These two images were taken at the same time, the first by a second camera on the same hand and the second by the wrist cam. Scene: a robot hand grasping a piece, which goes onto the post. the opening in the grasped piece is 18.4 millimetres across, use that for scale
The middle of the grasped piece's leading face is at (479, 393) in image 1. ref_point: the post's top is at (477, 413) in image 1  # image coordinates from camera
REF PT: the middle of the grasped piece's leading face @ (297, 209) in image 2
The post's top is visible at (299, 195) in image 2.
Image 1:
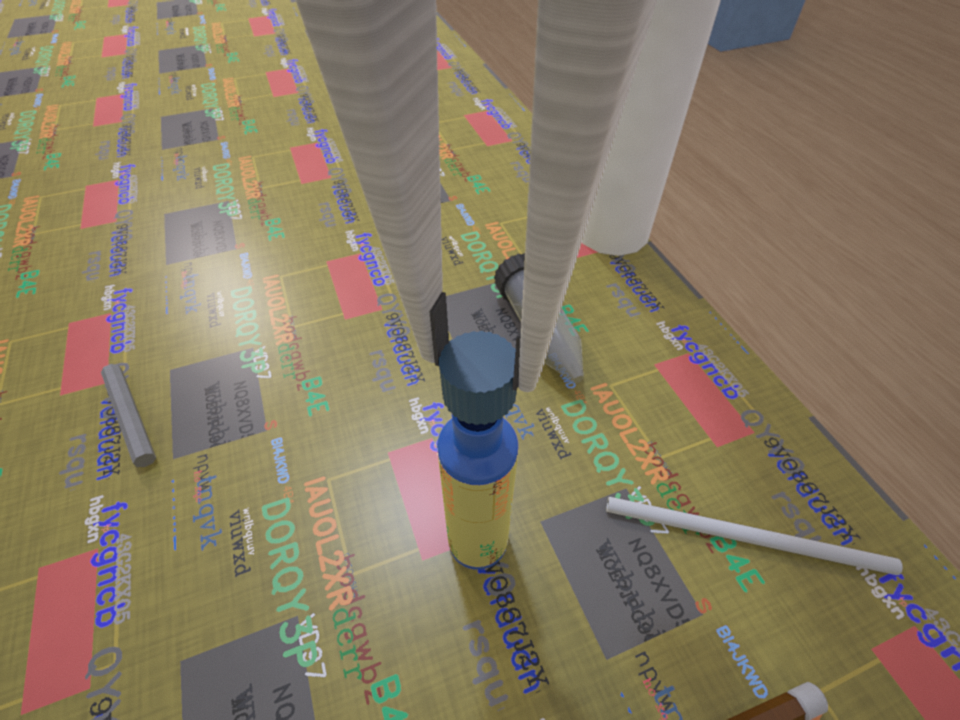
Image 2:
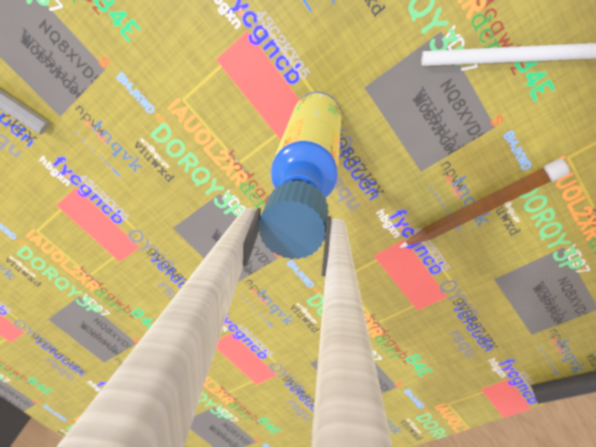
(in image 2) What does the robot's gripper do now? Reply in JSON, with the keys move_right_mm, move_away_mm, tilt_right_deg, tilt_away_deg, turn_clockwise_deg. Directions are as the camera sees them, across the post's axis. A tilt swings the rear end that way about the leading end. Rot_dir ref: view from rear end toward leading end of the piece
{"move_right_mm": -0.6, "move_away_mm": 0.1, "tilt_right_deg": 1, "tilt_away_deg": 0, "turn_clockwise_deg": 0}
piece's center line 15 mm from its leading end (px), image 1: (478, 362)
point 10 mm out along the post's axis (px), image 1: (477, 395)
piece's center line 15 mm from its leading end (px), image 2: (291, 230)
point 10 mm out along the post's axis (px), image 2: (296, 207)
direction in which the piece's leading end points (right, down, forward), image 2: [0.13, -0.51, 0.85]
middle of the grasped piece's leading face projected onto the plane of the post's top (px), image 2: (300, 195)
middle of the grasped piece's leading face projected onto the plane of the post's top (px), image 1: (479, 413)
